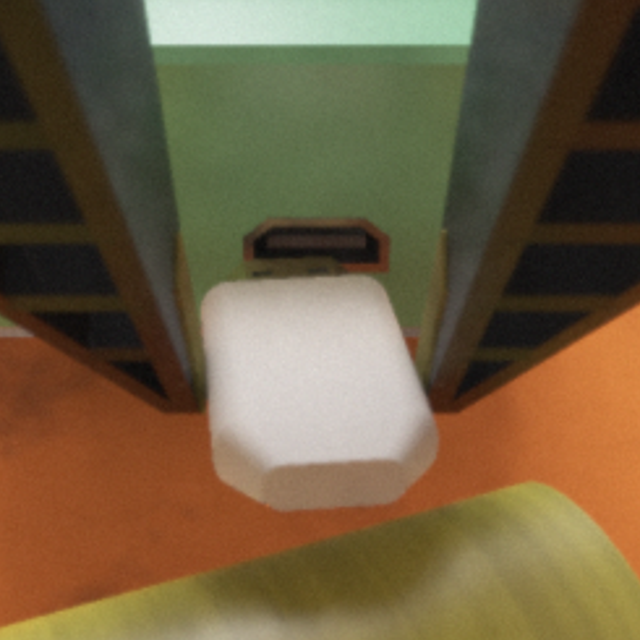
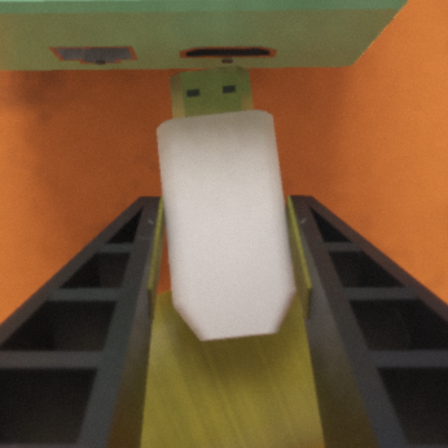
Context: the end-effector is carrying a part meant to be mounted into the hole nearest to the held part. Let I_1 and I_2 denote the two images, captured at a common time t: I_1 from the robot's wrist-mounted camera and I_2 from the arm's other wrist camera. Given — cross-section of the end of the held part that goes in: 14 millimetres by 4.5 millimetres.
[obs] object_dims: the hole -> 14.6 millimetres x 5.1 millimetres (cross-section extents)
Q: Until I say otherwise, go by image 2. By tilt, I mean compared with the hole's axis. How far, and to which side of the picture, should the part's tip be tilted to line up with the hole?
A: 6° to the right
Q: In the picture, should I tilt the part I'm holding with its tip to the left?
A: No
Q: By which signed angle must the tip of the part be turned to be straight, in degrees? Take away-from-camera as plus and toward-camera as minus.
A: -13°
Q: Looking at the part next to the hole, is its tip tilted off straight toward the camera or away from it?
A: Its tip is tilted off away from the camera.
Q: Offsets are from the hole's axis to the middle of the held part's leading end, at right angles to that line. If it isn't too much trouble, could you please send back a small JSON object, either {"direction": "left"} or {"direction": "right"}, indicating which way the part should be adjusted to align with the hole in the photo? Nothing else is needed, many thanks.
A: {"direction": "right"}
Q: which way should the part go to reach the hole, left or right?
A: right
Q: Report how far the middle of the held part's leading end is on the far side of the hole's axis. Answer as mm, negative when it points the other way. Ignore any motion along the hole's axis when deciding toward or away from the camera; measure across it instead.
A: 2
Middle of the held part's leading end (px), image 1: [287, 276]
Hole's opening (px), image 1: [316, 245]
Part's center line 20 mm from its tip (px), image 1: [304, 352]
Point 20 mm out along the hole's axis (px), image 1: [317, 355]
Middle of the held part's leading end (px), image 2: [208, 74]
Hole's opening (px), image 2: [227, 52]
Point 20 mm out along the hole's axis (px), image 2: [228, 168]
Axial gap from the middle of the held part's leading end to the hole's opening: 3 mm
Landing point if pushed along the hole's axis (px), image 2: [208, 55]
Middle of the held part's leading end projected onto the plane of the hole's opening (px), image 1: [287, 260]
